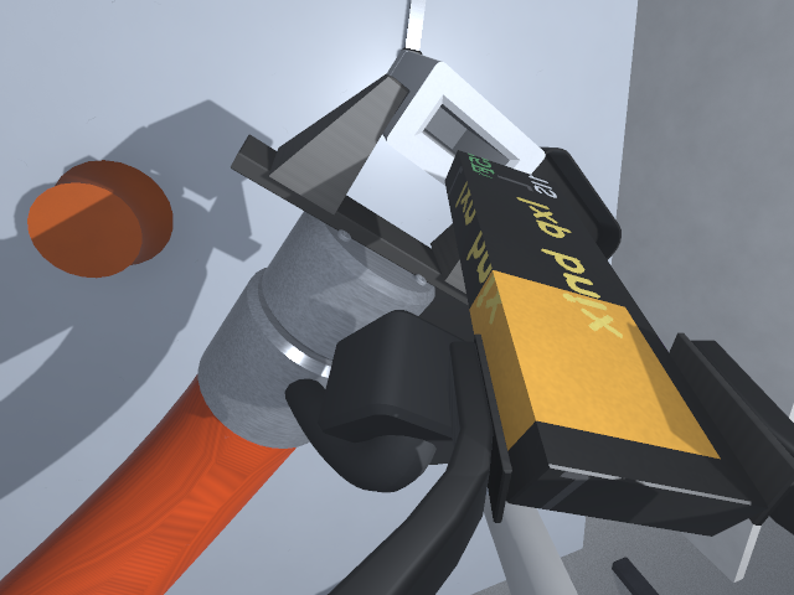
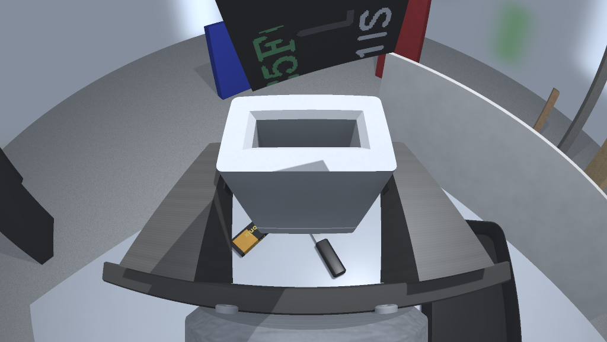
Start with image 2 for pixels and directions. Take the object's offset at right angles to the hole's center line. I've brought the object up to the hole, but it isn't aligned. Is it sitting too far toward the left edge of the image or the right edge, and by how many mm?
The right edge, 2.7 mm
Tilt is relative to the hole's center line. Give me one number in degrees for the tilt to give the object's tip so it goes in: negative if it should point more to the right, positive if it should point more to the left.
+3°
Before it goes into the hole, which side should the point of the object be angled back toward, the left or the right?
It should be angled back toward the left.
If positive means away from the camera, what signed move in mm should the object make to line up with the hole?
+1.3 mm
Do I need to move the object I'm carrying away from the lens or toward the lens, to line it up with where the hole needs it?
I need to move it away from the lens.
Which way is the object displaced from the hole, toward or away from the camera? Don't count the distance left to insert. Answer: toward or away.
toward
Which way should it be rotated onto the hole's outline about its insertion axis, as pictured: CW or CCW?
CW
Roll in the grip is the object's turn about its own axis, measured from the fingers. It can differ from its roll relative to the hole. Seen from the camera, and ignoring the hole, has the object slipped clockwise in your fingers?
Yes
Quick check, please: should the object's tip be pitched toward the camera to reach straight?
Yes
